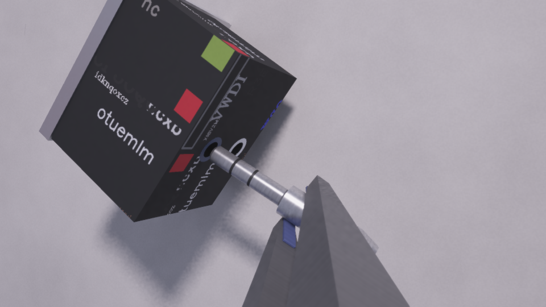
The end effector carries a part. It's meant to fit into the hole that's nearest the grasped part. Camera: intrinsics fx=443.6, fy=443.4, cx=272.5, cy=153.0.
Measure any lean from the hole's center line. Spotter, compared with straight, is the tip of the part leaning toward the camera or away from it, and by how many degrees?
Toward the camera, 3°
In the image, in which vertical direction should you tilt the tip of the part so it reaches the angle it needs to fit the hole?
Up
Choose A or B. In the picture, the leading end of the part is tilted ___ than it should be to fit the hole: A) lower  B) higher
A
